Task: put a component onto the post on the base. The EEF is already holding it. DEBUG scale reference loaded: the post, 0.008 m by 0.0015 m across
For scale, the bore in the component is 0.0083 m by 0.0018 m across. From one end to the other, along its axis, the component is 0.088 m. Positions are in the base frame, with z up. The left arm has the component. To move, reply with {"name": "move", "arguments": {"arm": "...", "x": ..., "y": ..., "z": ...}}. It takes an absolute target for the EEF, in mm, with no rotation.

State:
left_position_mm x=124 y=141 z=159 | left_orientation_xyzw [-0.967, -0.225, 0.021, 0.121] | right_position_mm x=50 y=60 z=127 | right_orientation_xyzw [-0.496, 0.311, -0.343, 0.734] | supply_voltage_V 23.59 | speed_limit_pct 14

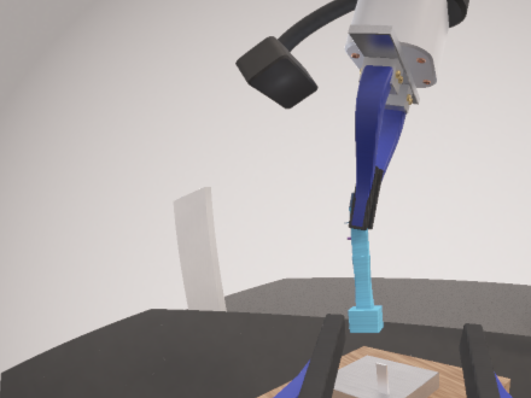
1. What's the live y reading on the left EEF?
141
